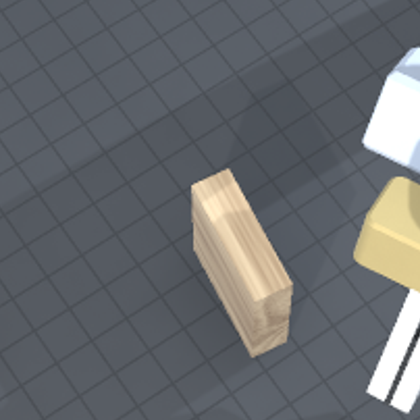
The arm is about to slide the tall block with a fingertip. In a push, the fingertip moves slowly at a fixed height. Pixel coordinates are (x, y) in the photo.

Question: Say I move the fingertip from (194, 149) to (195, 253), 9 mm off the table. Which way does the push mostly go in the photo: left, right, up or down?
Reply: down

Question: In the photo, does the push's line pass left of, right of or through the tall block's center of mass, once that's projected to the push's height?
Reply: Left of it

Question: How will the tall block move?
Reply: It slides, and turns counterclockwise by about 20° (seen from above).
